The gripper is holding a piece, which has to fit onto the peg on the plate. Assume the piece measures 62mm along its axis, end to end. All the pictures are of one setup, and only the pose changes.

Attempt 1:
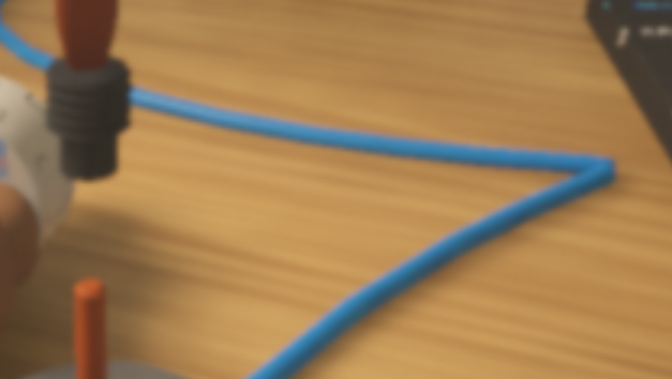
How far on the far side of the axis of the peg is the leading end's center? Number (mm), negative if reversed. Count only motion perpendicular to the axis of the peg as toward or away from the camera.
0.0

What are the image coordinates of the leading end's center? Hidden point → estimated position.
(89, 169)

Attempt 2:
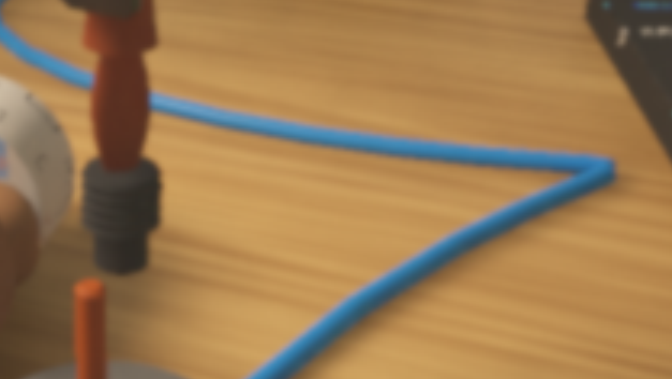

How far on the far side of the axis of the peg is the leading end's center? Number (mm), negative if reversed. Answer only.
5.8

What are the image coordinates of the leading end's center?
(121, 262)

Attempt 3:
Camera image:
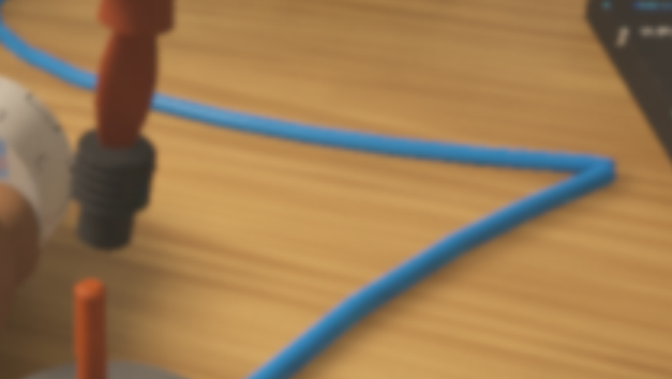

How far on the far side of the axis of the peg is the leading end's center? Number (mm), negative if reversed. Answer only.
4.9

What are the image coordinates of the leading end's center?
(103, 236)

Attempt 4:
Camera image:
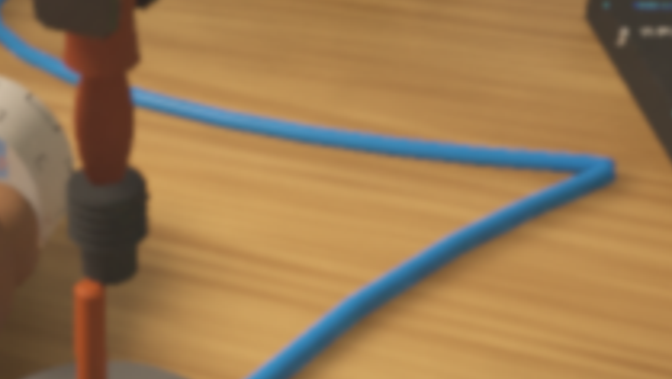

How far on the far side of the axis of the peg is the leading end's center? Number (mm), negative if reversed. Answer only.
3.9

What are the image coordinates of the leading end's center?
(109, 270)

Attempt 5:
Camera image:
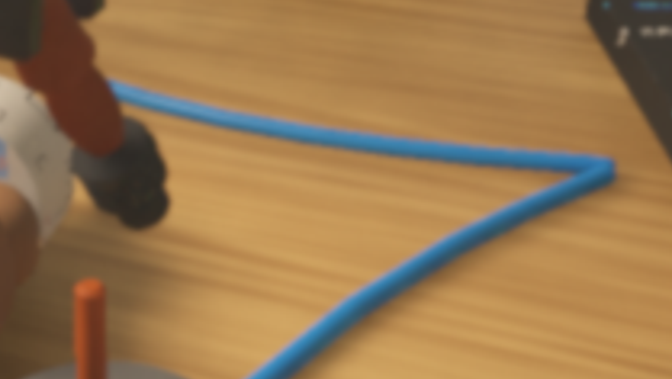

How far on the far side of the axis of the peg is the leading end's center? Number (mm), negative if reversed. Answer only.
4.0

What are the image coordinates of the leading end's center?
(144, 207)

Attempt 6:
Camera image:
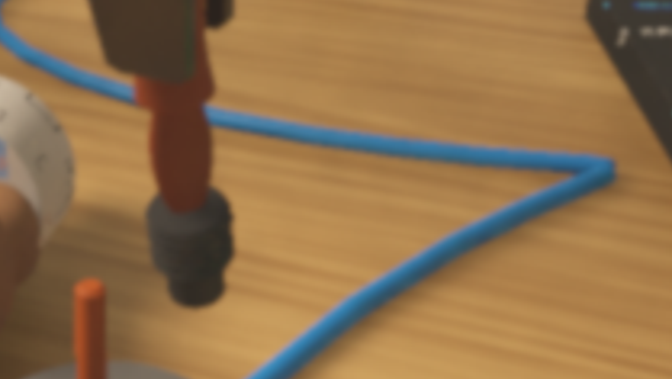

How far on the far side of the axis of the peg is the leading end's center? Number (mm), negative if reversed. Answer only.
-3.5

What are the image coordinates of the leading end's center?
(197, 290)

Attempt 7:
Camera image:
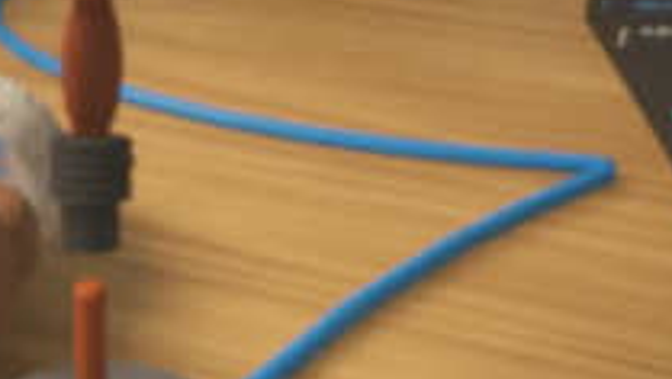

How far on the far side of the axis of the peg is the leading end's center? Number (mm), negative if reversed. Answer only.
-7.7

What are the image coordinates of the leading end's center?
(90, 247)
